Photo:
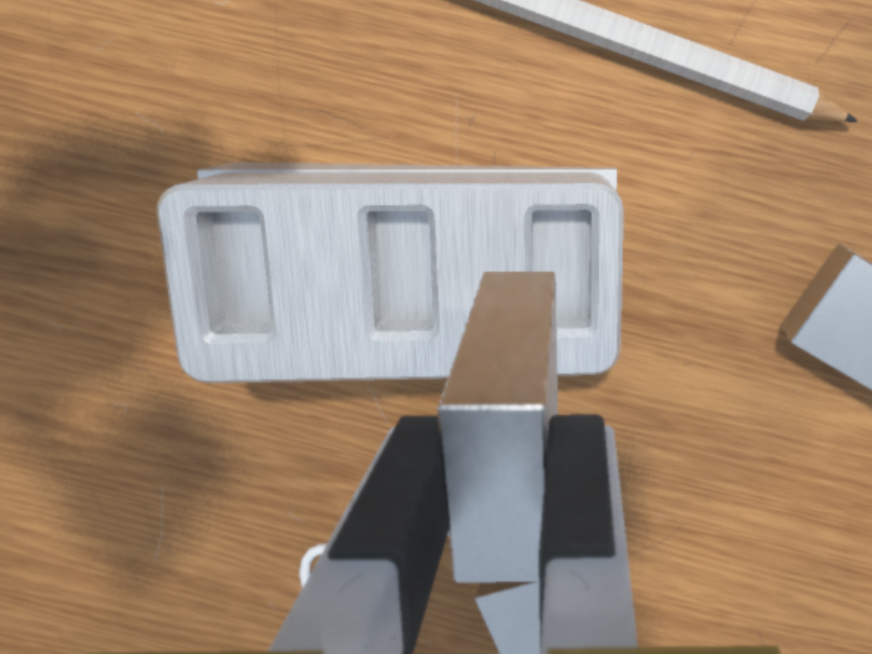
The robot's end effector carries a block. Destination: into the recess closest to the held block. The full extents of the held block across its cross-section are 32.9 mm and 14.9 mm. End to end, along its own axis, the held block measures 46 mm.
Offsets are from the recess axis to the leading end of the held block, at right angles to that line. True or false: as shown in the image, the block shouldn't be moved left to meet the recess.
True

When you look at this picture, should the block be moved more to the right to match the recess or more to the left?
right

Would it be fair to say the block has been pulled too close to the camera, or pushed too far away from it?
pushed

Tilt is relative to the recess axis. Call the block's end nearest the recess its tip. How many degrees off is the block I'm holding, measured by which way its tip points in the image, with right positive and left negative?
3°

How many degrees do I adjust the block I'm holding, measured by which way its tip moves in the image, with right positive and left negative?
-3°

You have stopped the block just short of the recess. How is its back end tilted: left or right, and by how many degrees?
Left, 3°

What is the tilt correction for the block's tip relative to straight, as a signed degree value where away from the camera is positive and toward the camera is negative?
+8°
